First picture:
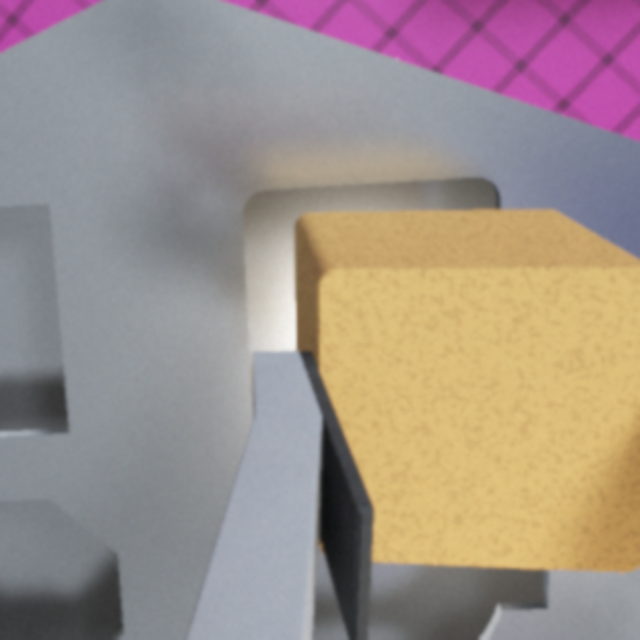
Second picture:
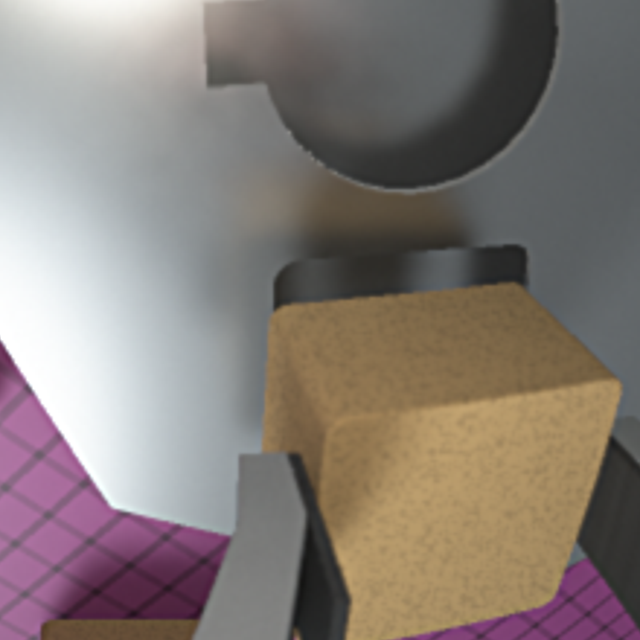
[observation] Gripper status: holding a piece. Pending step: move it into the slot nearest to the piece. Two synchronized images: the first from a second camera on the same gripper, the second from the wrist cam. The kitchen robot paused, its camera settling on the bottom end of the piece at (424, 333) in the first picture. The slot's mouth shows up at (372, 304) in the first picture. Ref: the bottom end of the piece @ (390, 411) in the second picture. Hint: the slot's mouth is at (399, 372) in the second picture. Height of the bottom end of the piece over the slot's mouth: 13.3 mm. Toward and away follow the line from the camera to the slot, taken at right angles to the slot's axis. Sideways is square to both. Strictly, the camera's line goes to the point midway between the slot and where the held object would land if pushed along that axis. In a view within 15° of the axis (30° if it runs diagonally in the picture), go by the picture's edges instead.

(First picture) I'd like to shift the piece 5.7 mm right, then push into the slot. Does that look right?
No. That move goes the wrong way. Tilt the piece's back end 5 degrees right, pivoting on its leading end. Shift the piece 5.7 mm left. Then slide it straight in.
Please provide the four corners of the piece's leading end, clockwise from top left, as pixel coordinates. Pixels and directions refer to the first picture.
(293, 212), (565, 208), (552, 452), (295, 446)
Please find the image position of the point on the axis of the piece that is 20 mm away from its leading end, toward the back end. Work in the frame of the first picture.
(457, 383)
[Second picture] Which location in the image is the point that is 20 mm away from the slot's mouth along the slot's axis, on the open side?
(430, 432)
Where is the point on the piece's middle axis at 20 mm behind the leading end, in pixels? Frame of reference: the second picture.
(431, 480)
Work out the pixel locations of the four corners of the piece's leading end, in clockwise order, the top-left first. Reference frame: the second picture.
(268, 305), (526, 280), (482, 493), (255, 528)
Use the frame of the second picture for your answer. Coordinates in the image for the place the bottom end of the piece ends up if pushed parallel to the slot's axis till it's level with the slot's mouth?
(371, 372)
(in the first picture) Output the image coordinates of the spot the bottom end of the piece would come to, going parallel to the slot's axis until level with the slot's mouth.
(401, 306)
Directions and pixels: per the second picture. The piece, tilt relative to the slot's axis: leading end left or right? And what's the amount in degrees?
4 degrees left
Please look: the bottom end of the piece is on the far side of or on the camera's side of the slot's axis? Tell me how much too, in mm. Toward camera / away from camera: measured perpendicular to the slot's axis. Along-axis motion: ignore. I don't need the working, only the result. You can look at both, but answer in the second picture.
3.2 mm to the camera's side
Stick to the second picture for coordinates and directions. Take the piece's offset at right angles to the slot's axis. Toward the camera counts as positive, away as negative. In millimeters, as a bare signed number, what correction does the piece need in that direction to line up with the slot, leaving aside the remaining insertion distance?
-3.2
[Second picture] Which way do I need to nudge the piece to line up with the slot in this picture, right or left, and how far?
Right, 4.8 mm
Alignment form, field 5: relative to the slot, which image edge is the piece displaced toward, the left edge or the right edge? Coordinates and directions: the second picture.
Left edge
